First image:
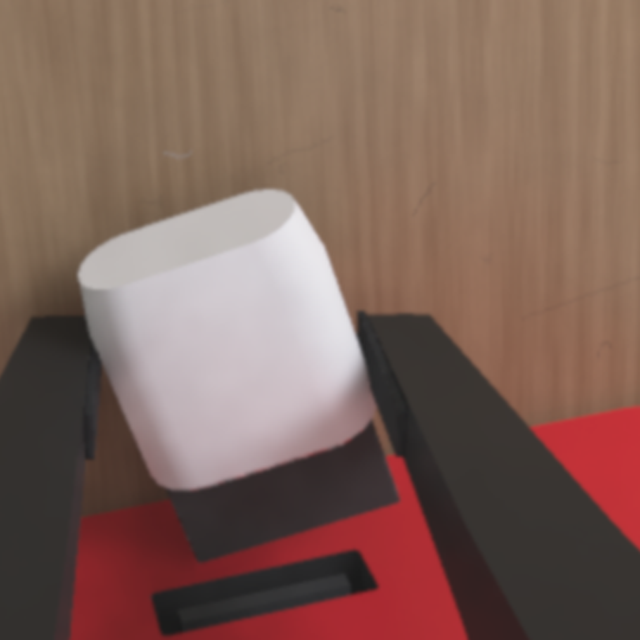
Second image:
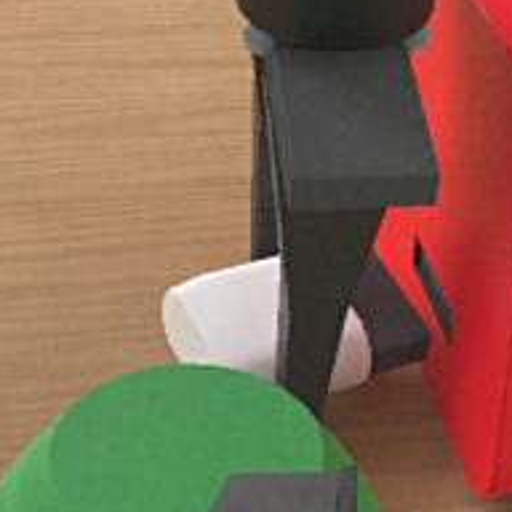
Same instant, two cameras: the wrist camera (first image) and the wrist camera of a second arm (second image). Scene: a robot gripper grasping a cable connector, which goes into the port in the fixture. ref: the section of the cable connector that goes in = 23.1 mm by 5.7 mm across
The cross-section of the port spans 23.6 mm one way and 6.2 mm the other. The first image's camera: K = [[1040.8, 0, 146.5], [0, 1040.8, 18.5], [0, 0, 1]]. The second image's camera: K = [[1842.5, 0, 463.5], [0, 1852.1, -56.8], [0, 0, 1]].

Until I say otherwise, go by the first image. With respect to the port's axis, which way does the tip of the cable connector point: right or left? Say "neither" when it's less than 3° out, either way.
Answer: Right

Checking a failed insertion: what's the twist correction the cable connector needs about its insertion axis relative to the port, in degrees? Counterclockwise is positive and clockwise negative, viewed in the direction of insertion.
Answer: 11°

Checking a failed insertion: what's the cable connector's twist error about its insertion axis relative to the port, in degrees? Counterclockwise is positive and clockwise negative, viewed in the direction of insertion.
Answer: -11°

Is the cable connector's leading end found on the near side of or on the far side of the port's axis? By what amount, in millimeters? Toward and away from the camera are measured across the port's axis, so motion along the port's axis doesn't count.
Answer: 6.2 mm to the far side

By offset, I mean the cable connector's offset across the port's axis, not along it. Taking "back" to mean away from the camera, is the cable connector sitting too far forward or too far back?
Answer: too far back

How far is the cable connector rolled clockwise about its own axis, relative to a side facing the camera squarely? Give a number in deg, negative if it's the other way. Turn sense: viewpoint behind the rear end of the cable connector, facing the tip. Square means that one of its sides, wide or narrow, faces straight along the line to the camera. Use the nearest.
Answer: 8

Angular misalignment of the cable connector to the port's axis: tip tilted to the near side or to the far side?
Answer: Far side

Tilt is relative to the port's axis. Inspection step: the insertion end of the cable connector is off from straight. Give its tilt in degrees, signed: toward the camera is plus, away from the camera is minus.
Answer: -5°

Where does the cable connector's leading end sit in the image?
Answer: [295, 515]

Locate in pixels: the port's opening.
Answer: [264, 591]

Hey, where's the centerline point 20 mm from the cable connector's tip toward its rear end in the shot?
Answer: [237, 368]

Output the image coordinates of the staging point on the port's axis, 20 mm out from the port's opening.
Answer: [253, 423]

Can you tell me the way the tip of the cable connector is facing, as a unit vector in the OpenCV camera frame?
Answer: [0.34, 0.90, 0.27]

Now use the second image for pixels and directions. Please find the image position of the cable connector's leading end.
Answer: [396, 297]

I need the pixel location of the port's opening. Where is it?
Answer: [432, 289]

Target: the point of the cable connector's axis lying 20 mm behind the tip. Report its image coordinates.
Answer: [287, 327]

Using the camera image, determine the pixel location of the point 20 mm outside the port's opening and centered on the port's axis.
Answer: [310, 300]

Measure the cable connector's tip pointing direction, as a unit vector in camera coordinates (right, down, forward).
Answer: [0.84, -0.13, 0.52]

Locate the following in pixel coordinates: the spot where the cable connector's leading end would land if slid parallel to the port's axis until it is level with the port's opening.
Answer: [421, 295]

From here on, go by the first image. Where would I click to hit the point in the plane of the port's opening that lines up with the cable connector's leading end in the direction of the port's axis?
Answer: [297, 548]

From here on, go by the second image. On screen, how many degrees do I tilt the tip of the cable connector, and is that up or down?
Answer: 9°, down

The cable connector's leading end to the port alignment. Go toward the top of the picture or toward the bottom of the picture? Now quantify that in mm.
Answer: 0.8 mm up

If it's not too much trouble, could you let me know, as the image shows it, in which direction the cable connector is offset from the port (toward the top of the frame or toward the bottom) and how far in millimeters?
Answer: Toward the bottom of the frame, 0.8 mm
